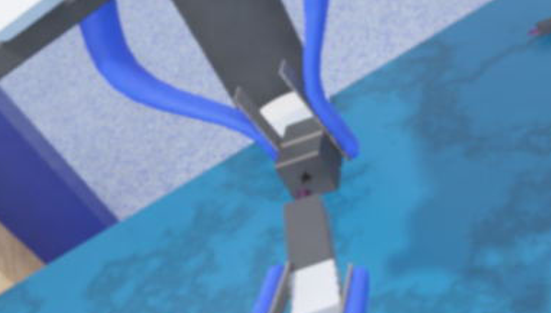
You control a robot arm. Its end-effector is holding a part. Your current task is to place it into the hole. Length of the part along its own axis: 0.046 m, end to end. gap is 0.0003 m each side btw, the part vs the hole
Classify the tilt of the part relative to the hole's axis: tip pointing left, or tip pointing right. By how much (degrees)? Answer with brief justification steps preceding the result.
Tip at (303, 191)
30 mm back along its center line: (313, 266)
If it were straight, that would be at (286, 269)
The difference has a component of 25.5 px right
At about 4.64 px/mm, that's 25.5 / 4.64 = 5.5 mm
Its tail end leans asin(5.5 / 30) = 11° that way, so its tip points left
=> 11 degrees left
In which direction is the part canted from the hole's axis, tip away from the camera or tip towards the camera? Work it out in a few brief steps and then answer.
Tip at (303, 191)
30 mm back along its center line: (313, 266)
If it were straight, that would be at (286, 269)
The difference has a component of 6.9 px towards the camera
At about 3.42 px/mm, that's 6.9 / 3.42 = 2.0 mm
Its tail end leans asin(2.0 / 30) = 4° that way, so its tip points away from the camera
=> away
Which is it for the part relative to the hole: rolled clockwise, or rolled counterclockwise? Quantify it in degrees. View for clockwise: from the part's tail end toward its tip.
Can't tell exactly from this view: probably between 12 degrees clockwise and 17 degrees counterclockwise. I'd look again from closer, or from another side.
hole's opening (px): (306, 178)
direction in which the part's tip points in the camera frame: [-0.19, -0.60, 0.77]
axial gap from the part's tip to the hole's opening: 5.9 mm
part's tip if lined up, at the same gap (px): (303, 191)
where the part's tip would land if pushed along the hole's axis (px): (306, 178)
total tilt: 11 degrees
